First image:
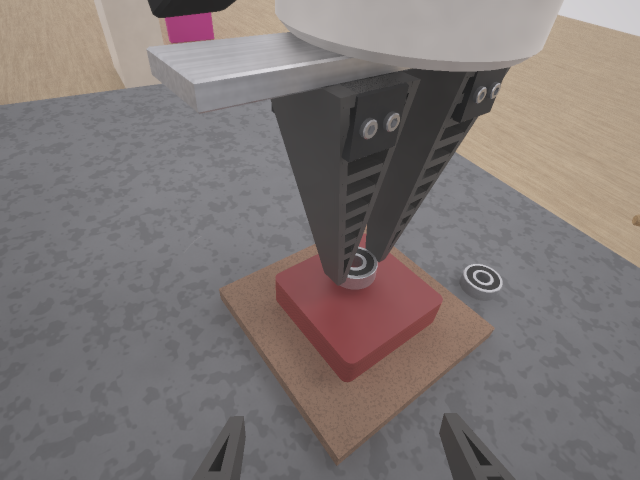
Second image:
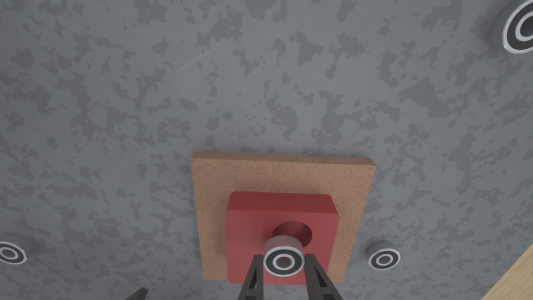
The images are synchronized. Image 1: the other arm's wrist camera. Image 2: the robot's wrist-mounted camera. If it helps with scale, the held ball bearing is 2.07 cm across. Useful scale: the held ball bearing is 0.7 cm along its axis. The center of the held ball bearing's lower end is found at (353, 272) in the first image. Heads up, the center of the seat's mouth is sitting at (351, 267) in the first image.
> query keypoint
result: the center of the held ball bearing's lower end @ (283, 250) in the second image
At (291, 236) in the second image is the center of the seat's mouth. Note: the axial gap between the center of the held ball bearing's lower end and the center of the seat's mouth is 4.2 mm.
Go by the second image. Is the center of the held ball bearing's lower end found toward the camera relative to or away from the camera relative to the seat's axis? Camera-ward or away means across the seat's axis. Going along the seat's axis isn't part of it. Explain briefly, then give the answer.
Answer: The second image: leading end at (283, 250), seat at (291, 236)
The first image: leading end at (353, 272), seat at (351, 267)
Let g be the gap along the axis, d the offset away from the second image's camera, and s the offset to the right in the second image
s ≈ -5.3 mm
In the second image it looks 6.2 mm out along the axis: 0.73 g + 0.68 d + 0.02 s = 6.2
In the first image it looks -2.1 mm out along the axis: 0.69 g - 0.4 d + 0.6 s = -2.1
Solving: g = 4.3 mm, d = 4.7 mm
Answer: away
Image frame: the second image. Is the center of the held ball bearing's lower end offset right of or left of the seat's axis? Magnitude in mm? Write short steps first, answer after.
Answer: Leading end at (283, 250), seat at (291, 236)
Gap along the axis ≈ 4.2 mm
Pushed straight in, it lands at (282, 243)
Its miss has a component of 10.1 px left
Scale that way ≈ 1.91 px/mm
Offset = 10.1 / 1.91 = 5.3 mm
Answer: 5.3 mm left
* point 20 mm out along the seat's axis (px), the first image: (356, 236)
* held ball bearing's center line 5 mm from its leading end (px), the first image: (354, 264)
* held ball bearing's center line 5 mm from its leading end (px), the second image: (283, 258)
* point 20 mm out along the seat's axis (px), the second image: (296, 271)
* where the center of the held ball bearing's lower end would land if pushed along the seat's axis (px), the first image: (351, 278)
